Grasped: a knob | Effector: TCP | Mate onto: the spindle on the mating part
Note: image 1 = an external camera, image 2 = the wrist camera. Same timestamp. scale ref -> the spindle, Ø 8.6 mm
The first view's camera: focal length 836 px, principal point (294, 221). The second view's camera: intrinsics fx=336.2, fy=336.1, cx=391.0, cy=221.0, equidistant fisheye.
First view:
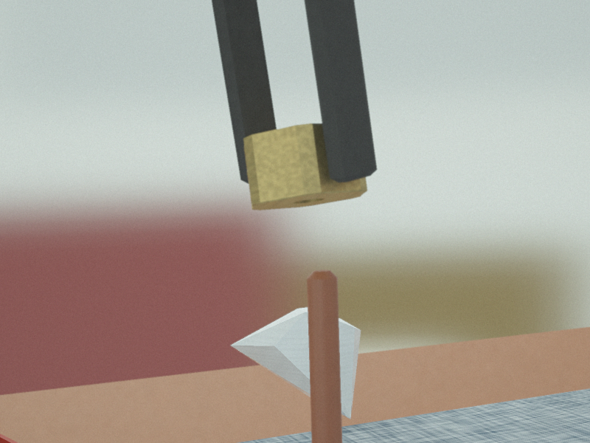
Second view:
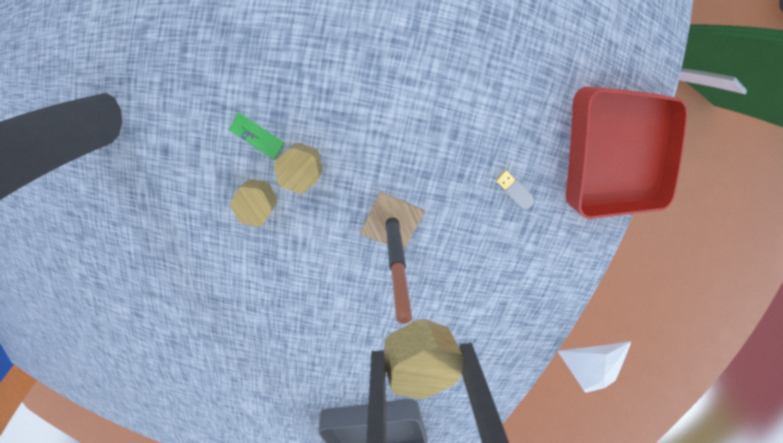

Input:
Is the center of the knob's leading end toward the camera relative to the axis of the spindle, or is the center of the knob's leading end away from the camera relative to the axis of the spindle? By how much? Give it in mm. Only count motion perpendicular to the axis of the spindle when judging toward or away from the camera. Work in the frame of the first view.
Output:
3.0 mm away
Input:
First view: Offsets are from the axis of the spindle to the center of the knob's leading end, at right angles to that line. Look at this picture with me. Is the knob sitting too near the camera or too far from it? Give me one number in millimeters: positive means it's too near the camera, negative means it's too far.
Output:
-3.0 mm
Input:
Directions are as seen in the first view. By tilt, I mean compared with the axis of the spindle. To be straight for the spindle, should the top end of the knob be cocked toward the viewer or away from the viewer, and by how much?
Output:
Toward the viewer, 6°
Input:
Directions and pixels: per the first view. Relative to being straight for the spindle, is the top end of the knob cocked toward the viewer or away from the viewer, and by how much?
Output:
Away from the viewer, 6°
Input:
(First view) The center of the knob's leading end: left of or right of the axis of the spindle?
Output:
Left
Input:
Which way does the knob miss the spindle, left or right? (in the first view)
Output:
left
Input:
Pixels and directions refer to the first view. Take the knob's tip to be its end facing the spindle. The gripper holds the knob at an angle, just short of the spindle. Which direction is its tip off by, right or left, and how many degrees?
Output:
Right, 6 degrees
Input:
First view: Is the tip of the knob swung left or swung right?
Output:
It's swung right.
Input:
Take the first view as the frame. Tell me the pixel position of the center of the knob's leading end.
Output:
(308, 201)
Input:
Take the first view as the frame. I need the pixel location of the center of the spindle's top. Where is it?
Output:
(321, 270)
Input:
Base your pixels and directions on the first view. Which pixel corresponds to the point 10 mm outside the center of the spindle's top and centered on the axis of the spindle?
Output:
(320, 234)
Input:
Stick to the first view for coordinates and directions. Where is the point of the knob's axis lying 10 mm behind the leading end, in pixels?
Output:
(303, 165)
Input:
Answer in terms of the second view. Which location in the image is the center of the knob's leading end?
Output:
(417, 346)
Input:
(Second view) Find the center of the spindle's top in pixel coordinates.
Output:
(404, 320)
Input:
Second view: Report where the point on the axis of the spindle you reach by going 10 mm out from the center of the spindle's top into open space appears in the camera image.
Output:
(406, 334)
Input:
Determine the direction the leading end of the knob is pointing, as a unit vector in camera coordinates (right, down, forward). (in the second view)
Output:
[-0.19, -0.40, 0.90]
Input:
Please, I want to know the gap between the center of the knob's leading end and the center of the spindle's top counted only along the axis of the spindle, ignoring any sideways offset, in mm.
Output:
19.3
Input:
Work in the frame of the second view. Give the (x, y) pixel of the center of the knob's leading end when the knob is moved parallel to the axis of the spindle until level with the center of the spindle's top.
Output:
(412, 319)
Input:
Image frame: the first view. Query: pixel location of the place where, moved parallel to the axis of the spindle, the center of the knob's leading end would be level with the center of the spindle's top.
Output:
(310, 270)
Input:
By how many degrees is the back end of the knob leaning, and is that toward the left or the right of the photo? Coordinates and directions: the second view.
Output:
8°, toward the right.
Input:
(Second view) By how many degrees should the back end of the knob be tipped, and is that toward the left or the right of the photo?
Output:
8°, toward the left.
